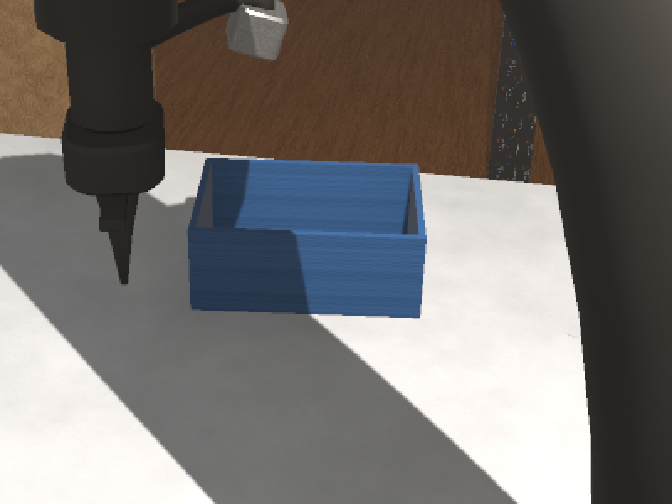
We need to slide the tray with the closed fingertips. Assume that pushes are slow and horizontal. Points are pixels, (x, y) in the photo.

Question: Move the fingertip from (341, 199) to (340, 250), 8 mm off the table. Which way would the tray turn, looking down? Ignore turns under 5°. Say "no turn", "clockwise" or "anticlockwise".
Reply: clockwise
